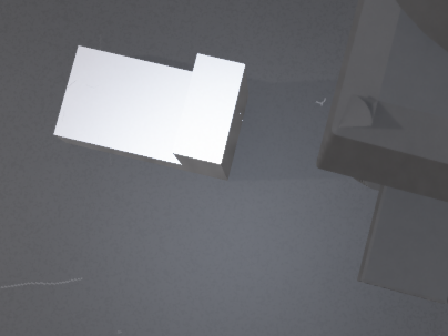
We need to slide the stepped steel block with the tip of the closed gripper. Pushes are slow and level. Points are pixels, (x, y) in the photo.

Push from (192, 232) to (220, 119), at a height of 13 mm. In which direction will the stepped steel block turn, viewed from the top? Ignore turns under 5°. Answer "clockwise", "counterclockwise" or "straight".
counterclockwise
